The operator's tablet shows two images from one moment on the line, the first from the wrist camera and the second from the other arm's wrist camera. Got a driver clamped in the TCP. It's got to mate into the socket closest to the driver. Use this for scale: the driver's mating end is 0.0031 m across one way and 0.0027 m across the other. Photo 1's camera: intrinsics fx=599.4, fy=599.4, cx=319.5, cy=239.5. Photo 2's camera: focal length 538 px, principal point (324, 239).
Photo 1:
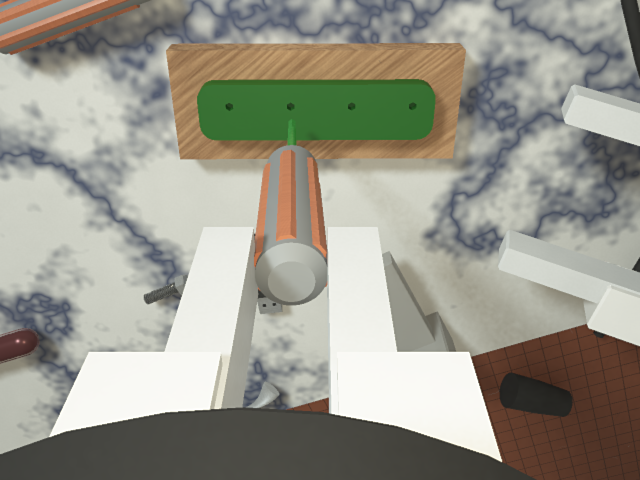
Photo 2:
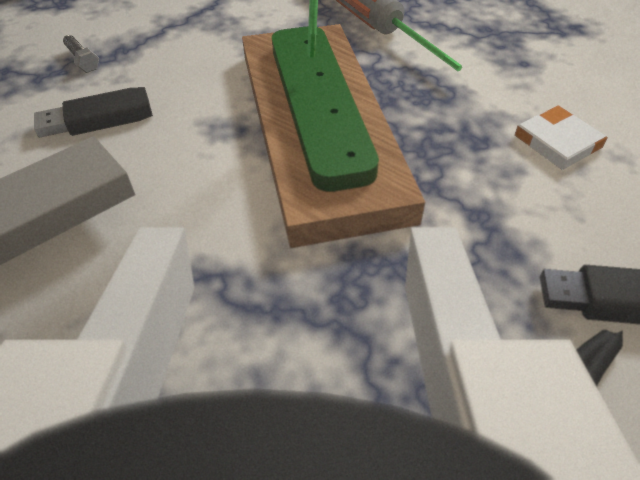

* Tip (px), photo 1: (292, 122)
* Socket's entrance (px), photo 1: (290, 106)
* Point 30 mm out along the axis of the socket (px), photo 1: (287, 133)
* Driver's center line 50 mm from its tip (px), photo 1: (291, 167)
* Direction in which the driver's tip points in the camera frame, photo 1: [-0.04, -0.46, 0.88]
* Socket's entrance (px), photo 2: (319, 74)
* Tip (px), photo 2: (311, 55)
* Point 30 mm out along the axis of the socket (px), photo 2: (318, 1)
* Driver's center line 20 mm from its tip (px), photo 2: (313, 6)
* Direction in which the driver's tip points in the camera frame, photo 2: [-0.06, 0.63, 0.78]
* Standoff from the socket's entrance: 9 mm
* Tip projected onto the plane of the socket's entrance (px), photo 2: (311, 76)
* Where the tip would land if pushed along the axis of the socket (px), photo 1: (292, 114)
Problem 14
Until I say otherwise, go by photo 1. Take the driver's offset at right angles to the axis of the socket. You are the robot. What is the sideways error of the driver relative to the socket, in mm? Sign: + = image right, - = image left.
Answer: +1 mm
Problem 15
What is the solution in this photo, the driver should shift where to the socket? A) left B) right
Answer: A
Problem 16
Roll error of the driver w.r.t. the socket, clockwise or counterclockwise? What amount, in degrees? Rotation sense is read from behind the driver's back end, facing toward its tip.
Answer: Unclear from this view: somewhere between 23 degrees clockwise and 8 degrees counterclockwise. A closer look or another angle would help.
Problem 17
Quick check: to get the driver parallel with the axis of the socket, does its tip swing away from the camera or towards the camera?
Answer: Towards
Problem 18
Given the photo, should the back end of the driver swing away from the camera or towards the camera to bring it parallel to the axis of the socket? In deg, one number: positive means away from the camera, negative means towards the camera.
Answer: 4
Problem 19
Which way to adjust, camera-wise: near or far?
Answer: Near.
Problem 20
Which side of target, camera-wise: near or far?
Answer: Far.
